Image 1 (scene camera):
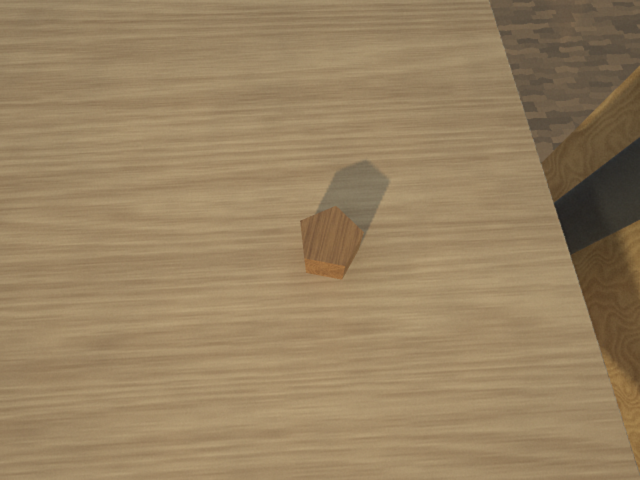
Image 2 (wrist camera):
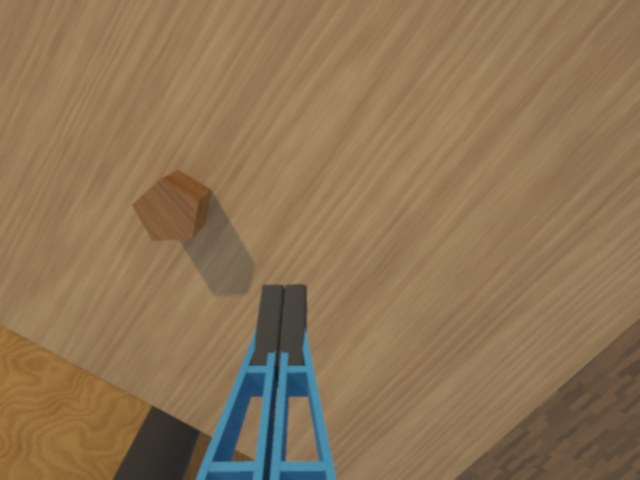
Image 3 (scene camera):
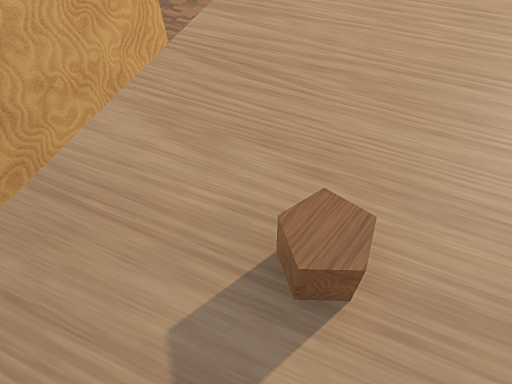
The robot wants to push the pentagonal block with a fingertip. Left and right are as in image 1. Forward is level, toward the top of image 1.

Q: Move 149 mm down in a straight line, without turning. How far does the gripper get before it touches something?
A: All the way
